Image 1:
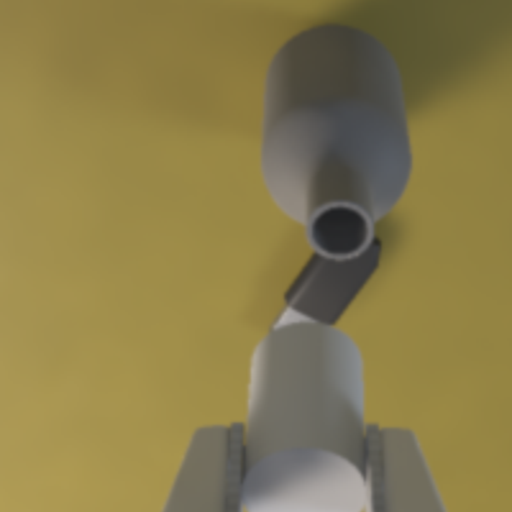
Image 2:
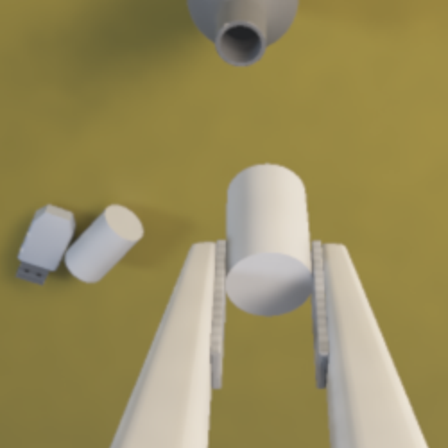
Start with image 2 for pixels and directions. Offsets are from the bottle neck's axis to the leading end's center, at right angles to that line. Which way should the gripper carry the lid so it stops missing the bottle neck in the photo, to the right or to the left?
It should carry it to the left.
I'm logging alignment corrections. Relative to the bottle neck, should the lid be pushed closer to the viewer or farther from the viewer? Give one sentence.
It should be pushed closer to the viewer.
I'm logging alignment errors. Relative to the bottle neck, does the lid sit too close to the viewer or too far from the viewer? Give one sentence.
It sits too far from the viewer.
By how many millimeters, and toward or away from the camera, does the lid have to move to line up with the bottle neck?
8.9 mm toward the camera.
